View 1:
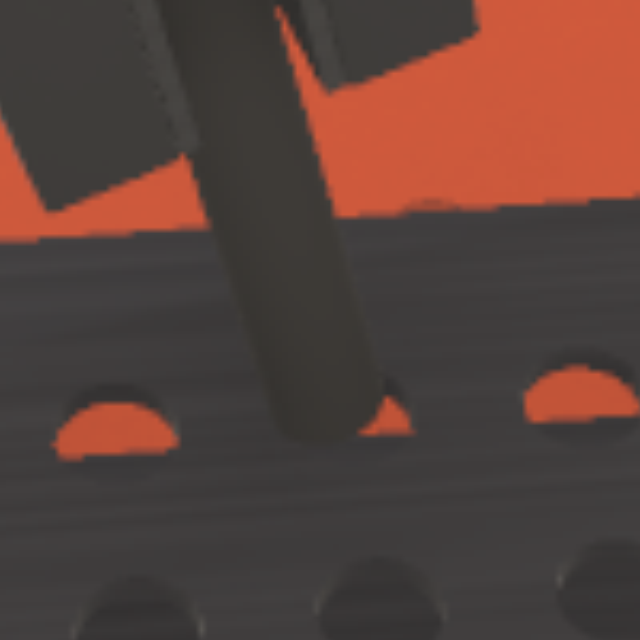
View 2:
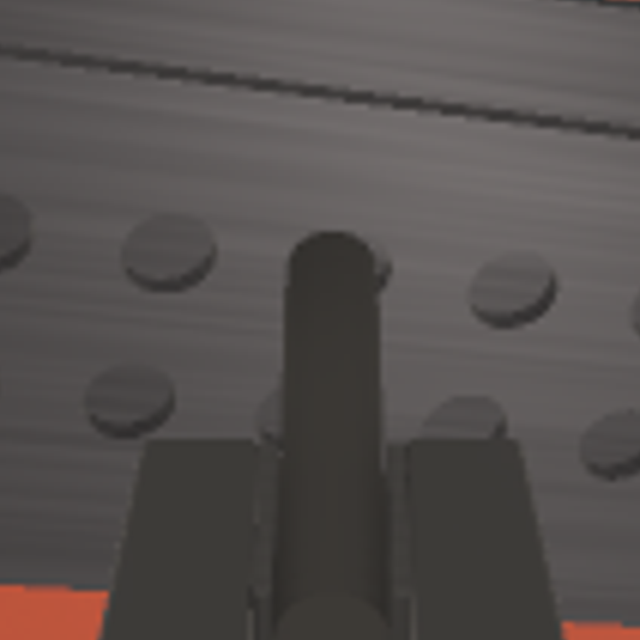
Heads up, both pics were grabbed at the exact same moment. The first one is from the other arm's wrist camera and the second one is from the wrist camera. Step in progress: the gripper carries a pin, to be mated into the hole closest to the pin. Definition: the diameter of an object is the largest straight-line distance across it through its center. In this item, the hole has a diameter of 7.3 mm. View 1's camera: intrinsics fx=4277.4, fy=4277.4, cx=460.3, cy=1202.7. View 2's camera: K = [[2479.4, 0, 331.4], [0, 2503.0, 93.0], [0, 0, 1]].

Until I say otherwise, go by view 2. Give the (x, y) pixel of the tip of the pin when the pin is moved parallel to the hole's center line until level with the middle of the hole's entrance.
(329, 264)
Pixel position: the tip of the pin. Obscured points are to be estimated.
(331, 271)
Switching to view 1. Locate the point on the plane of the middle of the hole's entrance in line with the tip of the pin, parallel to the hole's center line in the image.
(326, 409)
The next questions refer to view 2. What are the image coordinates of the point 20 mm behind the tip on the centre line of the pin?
(331, 411)
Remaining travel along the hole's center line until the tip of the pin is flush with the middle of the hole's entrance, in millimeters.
1 mm
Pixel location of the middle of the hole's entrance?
(344, 272)
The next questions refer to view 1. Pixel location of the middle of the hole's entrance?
(351, 415)
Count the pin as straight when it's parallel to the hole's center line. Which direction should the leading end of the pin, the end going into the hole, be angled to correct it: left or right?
left
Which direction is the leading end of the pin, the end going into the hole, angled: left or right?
right
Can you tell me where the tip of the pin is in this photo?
(327, 399)
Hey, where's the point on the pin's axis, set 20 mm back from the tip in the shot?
(252, 156)
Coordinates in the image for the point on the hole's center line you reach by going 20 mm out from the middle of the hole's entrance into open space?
(362, 187)
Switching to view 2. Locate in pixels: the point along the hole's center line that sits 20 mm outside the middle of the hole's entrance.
(400, 441)
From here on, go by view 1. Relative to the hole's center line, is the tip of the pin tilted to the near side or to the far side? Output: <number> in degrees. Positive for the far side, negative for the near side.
-3
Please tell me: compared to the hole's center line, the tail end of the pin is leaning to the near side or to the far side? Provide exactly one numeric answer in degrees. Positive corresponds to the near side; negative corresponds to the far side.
-3
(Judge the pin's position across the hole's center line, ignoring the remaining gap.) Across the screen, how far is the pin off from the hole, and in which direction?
1 mm to the left
